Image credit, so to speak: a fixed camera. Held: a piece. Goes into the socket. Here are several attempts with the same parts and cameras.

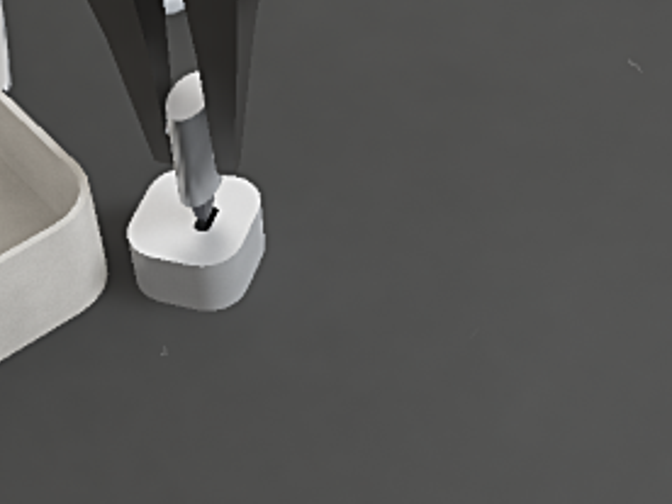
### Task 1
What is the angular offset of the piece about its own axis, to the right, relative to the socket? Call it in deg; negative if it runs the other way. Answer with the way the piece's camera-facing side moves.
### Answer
0.0

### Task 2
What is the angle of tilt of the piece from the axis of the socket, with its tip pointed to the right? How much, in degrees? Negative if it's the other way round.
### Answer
-0.4

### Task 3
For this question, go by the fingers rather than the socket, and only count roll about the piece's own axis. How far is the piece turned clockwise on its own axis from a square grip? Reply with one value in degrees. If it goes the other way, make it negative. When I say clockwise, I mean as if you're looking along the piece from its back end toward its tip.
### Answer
0.0

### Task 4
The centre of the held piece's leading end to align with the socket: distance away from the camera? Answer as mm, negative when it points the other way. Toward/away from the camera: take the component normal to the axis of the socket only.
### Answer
0.1

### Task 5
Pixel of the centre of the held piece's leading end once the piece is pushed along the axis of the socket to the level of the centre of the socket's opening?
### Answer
[205, 218]

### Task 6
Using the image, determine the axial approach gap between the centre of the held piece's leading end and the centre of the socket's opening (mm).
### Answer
1.5 mm

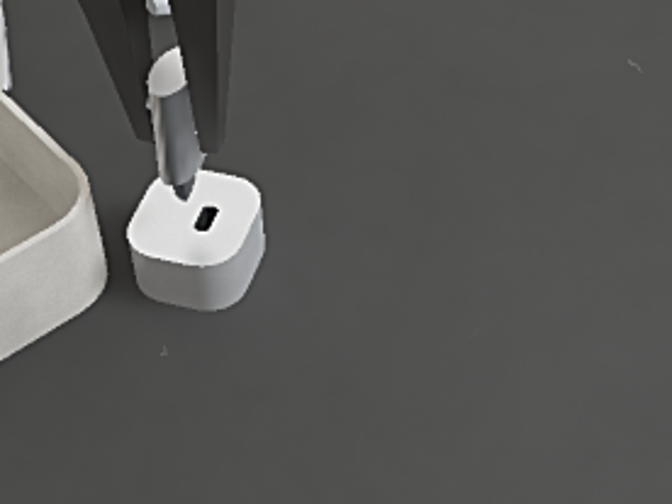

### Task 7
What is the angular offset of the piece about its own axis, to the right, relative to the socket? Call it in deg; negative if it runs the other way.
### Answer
0.1

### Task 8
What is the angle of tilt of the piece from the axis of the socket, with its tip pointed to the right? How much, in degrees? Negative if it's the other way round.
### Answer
-1.7

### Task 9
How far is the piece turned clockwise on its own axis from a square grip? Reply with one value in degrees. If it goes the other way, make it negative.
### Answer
-0.1

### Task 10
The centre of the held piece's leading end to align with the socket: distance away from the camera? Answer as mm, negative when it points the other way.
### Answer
1.6

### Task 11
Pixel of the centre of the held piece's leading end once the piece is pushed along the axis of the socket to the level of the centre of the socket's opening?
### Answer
[190, 224]

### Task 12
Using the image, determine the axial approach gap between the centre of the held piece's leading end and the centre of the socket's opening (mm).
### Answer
12.8 mm

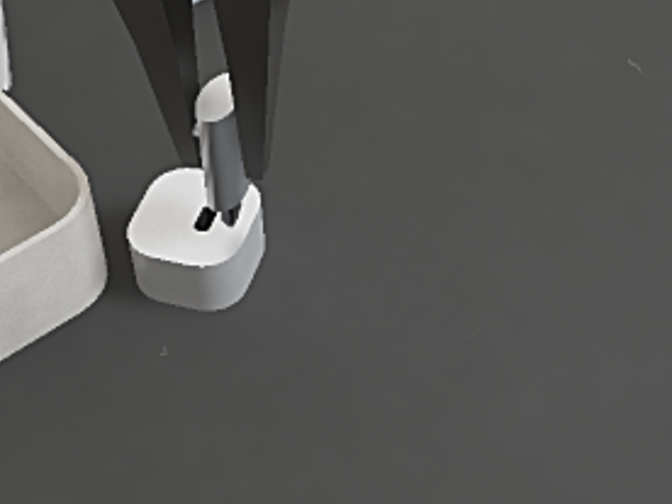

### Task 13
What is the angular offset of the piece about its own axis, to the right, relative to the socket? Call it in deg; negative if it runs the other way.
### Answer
0.4

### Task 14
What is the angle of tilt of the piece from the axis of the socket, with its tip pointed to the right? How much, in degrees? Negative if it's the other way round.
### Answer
-0.6

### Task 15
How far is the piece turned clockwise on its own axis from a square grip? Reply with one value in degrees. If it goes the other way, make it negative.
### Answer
0.0

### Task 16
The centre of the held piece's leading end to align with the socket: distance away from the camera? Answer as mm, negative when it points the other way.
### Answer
7.0

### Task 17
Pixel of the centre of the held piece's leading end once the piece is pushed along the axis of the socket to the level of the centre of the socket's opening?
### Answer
[234, 231]

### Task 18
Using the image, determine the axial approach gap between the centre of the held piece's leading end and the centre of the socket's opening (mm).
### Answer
4.7 mm

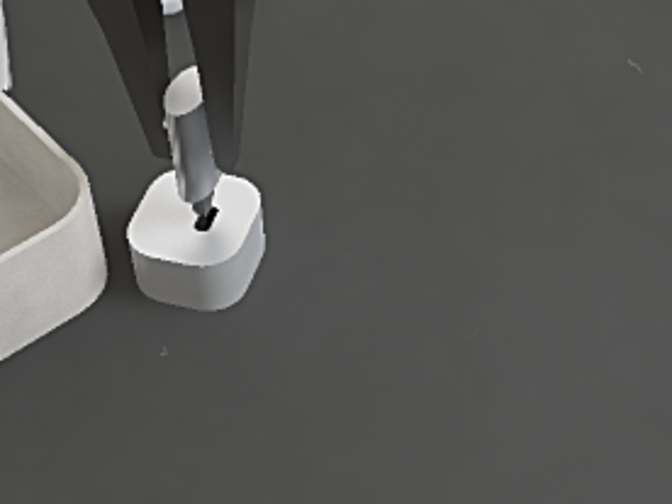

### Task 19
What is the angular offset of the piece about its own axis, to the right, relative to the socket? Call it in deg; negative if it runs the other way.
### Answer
0.0

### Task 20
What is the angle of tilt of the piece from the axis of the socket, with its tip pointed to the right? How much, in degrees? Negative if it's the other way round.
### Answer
0.0

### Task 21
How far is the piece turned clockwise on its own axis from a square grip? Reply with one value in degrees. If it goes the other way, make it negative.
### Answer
0.0

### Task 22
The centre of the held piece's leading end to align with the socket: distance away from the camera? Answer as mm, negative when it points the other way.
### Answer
0.0

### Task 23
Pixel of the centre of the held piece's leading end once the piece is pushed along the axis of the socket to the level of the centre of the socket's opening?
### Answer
[205, 218]

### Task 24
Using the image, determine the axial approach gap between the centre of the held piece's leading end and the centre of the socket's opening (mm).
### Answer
3.4 mm

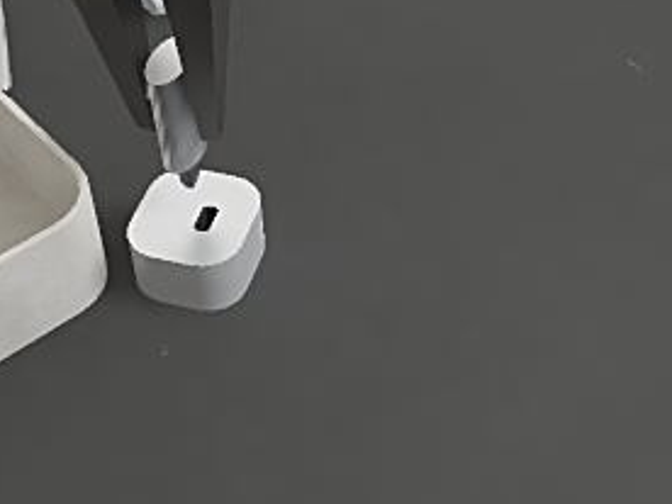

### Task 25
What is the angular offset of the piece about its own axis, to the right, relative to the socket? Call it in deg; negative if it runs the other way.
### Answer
0.0

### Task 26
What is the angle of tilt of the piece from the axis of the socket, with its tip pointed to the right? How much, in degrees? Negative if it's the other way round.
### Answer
1.8

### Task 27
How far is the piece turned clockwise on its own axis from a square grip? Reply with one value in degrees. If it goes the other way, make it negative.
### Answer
0.0

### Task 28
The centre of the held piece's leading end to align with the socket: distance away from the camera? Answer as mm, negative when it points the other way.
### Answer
-5.8

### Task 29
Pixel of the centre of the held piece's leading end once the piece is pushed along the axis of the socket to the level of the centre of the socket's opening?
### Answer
[196, 206]

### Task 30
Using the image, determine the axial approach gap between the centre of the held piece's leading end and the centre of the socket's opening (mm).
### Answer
10.4 mm
